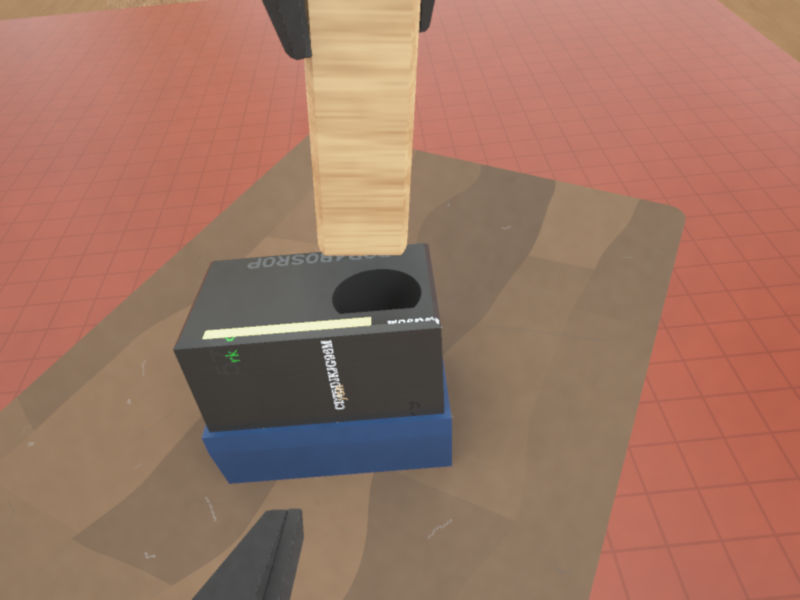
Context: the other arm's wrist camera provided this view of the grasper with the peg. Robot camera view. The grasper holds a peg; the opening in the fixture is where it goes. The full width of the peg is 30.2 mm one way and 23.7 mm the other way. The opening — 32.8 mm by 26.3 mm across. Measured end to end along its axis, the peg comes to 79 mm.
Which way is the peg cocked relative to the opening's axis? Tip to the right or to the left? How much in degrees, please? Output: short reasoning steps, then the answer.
Tip at (362,239)
50 mm back along its center line: (361,93)
If it were straight, that would be at (342,88)
The difference has a component of 18.0 px to the right
At about 3.55 px/mm, that's 18.0 / 3.55 = 5.1 mm
Its tail end leans asin(5.1 / 50) = 6° that way, so its tip points to the left
=> left, 6°
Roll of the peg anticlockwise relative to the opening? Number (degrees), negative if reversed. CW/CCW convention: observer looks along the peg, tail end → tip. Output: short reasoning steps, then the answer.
Across its tip, its midline runs from (318,240) to (406,239)
Matched to the opening, that would run from (318,239) to (406,240)
So it's rolled about 2° anticlockwise
=> 2
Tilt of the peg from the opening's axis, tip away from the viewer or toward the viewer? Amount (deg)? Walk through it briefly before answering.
Tip at (362,239)
50 mm back along its center line: (361,93)
If it were straight, that would be at (342,88)
The difference has a component of 4.6 px toward the viewer
At about 1.04 px/mm, that's 4.6 / 1.04 = 4.4 mm
Its tail end leans asin(4.4 / 50) = 5° that way, so its tip points away from the viewer
=> away, 5°
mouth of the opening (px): (376,294)
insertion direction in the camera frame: [0.07, 0.79, 0.60]
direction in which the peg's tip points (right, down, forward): [-0.04, 0.75, 0.66]
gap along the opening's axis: 23.0 mm
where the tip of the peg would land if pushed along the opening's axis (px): (370,294)
